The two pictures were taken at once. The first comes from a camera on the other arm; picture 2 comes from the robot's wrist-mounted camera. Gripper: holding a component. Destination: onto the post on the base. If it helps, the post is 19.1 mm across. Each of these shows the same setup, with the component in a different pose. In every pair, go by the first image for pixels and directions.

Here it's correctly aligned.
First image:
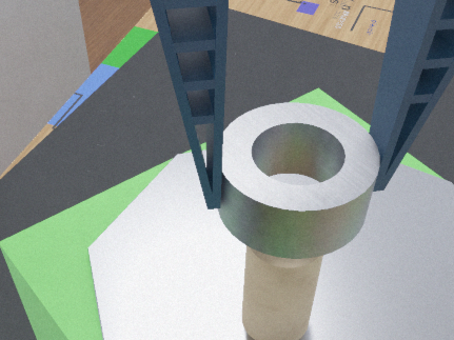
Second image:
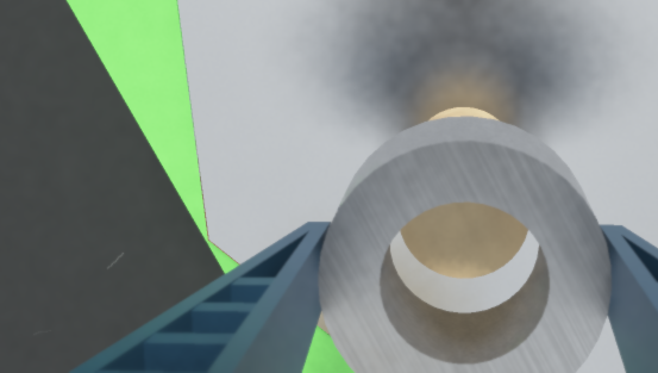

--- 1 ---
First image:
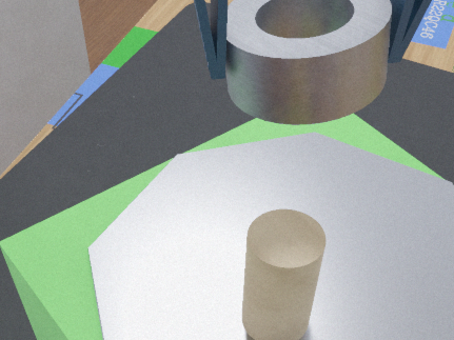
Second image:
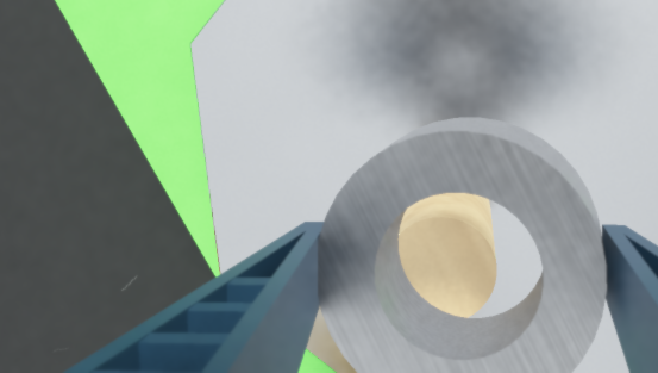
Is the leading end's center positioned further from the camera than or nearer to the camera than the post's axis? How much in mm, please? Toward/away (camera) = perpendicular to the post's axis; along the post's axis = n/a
Further, 17 mm
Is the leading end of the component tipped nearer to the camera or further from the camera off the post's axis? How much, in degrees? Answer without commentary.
Nearer, 2 deg
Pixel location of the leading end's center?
[305, 79]
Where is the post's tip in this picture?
[286, 237]

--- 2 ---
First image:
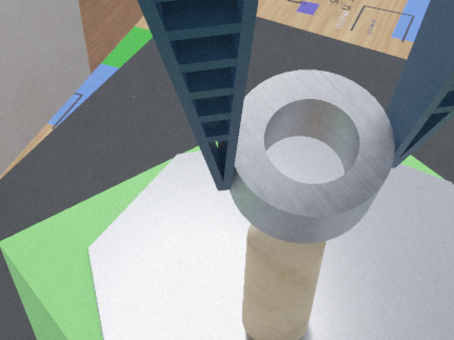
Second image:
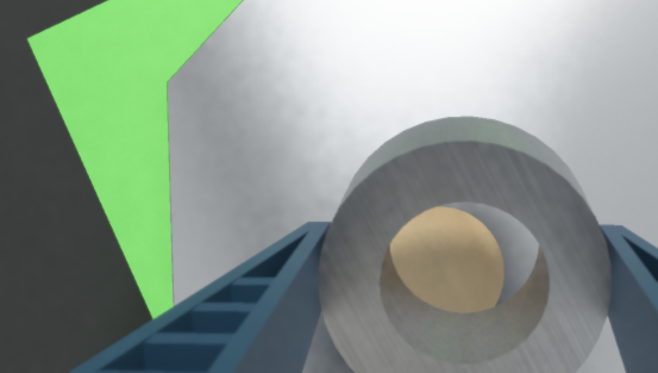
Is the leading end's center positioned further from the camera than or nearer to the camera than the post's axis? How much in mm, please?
Further, 5 mm
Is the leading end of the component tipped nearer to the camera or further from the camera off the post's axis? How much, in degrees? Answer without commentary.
Further, 20 deg
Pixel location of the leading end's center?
[301, 174]
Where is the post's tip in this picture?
[286, 237]

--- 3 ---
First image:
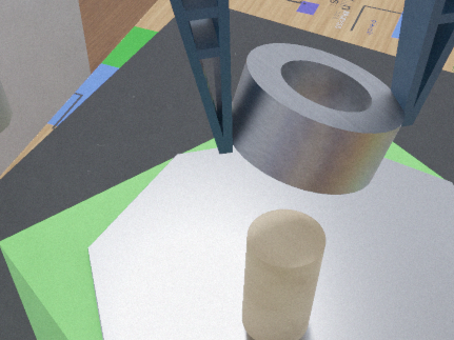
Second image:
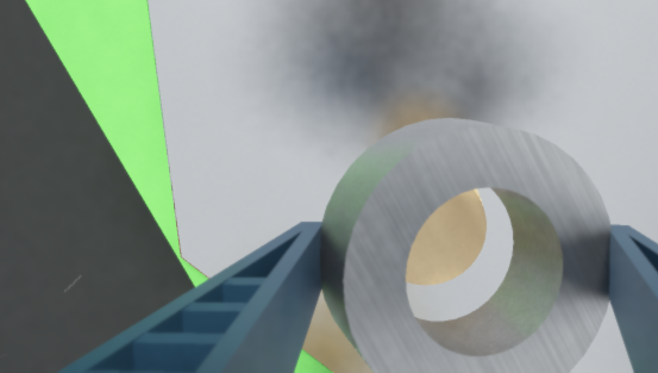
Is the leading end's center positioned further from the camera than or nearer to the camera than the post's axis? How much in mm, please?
Further, 5 mm
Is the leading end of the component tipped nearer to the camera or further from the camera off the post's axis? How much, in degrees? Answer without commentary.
Nearer, 11 deg
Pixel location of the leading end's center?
[300, 146]
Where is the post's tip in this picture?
[286, 237]
